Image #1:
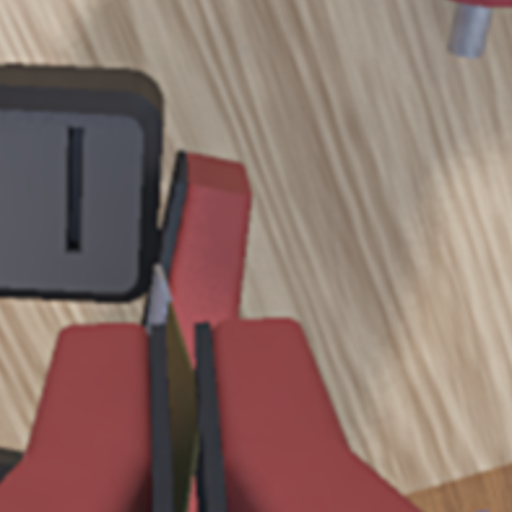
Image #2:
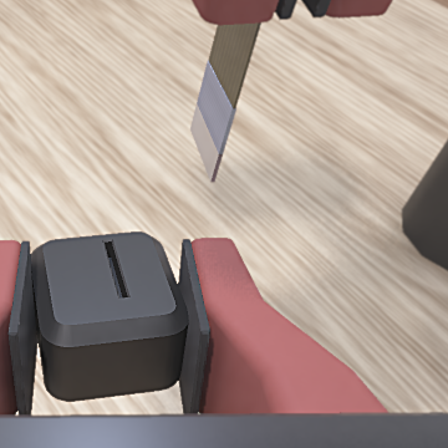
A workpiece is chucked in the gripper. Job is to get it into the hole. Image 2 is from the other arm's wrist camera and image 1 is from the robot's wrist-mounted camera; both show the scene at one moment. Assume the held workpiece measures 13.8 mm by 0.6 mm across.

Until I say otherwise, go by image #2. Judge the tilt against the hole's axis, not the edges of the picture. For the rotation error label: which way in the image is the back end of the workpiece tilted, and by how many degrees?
Right, 6.9°

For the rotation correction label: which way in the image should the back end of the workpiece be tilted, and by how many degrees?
Left, 6.9°

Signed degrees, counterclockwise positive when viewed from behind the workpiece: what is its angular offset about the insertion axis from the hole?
-4.7

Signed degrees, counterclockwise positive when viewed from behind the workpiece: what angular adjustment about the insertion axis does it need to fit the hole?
+4.7

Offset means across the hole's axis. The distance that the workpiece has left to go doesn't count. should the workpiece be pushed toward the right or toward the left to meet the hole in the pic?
toward the left

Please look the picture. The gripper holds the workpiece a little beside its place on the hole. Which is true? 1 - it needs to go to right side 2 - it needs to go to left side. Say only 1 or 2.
2

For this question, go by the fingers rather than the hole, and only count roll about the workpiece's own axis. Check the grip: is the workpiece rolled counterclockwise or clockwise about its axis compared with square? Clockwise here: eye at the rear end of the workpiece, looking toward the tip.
Clockwise

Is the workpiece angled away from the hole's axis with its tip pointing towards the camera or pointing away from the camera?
Towards

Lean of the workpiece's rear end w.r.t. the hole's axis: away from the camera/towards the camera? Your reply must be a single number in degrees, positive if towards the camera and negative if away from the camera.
-2.1

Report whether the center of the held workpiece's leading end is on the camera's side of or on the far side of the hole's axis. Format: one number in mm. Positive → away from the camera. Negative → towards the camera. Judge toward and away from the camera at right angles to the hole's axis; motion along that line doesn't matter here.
-4.2

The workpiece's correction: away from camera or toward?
Away from the camera.

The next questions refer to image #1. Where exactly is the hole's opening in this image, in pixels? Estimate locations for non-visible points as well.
[74, 191]

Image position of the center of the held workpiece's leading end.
[149, 329]

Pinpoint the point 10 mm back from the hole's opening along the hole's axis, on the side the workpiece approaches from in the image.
[67, 216]

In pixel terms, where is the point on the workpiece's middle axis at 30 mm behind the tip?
[186, 461]

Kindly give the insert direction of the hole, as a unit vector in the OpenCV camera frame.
[0.02, -0.44, 0.90]

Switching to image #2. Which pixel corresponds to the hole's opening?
[115, 267]

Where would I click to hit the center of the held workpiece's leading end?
[201, 154]

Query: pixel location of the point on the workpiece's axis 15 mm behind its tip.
[232, 42]

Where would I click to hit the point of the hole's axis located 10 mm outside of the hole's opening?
[117, 218]

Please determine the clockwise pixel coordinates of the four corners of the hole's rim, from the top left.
[104, 240], [111, 240], [128, 296], [120, 296]

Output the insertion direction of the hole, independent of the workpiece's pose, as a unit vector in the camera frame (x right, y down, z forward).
[0.00, 0.72, 0.70]

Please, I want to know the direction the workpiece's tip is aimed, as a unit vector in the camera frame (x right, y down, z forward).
[-0.12, 0.72, 0.68]

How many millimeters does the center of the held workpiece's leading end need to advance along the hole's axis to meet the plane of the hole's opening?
24.8 mm

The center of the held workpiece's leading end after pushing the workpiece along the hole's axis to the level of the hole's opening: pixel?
[182, 289]

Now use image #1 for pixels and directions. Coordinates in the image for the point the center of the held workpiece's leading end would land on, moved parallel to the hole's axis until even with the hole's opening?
[154, 253]

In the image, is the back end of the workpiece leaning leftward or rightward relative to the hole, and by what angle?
Rightward, 7.2°

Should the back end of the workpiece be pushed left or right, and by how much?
Left, 7.2°
